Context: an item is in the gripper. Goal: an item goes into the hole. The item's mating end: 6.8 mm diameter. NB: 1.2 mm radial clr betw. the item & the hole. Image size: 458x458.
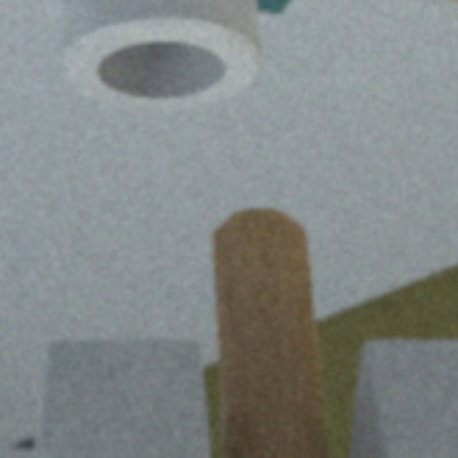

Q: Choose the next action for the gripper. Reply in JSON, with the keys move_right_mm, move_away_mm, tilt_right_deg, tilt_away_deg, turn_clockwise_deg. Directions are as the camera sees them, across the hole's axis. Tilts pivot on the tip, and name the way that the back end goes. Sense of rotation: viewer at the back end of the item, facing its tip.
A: {"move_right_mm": -6.3, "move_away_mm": -8.1, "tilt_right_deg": 0, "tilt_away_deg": 0, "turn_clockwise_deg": 0}

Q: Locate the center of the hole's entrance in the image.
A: (161, 70)

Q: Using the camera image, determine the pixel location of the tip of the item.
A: (257, 218)

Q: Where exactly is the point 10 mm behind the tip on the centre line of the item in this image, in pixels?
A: (269, 365)

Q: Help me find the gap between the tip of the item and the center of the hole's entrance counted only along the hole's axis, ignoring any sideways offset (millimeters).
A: 8 mm

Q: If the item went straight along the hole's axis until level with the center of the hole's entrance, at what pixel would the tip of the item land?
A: (249, 114)
